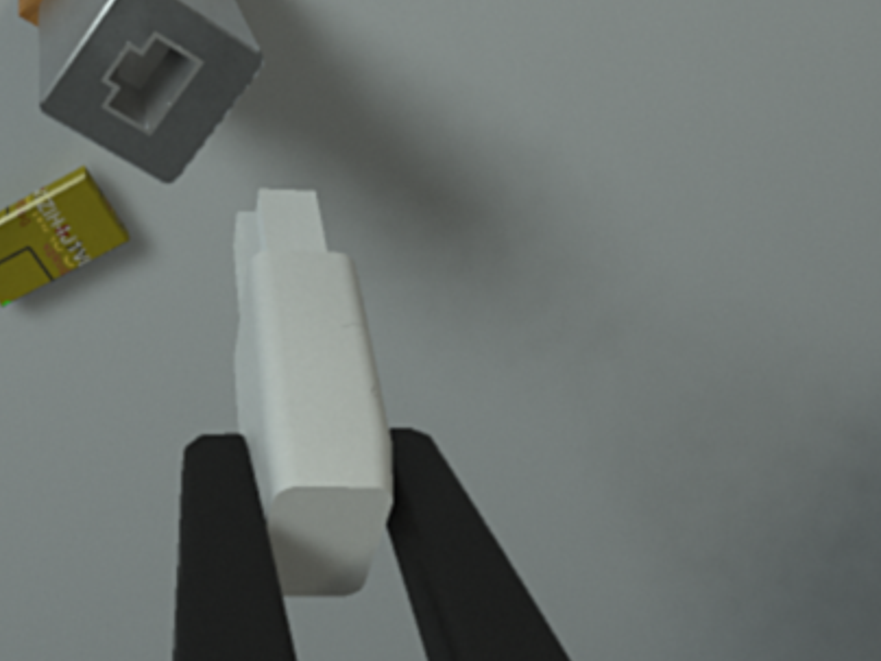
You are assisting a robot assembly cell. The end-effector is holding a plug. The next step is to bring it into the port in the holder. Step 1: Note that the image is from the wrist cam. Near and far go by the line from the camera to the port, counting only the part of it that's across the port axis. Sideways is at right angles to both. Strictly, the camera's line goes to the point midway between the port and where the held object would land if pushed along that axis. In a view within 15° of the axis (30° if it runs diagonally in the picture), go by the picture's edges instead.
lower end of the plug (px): (281, 228)
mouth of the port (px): (152, 84)
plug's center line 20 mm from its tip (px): (297, 344)
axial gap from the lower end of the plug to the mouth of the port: 33.4 mm
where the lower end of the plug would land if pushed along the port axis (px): (237, 114)
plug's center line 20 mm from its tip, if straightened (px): (315, 322)

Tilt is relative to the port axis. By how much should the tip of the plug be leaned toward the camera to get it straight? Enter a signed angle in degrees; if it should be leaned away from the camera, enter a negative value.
-6°

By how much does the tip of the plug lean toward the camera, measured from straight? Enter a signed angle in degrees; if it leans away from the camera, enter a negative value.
6°

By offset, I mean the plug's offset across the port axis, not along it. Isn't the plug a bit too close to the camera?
No

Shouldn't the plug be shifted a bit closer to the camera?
Yes

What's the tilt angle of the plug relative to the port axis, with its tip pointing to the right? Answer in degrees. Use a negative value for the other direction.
7

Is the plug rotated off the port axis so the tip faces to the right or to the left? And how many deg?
7° right

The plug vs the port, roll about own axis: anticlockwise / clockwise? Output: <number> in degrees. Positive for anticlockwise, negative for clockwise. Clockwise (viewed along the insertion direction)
32

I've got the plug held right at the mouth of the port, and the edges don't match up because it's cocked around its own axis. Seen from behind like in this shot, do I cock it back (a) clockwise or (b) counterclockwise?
a
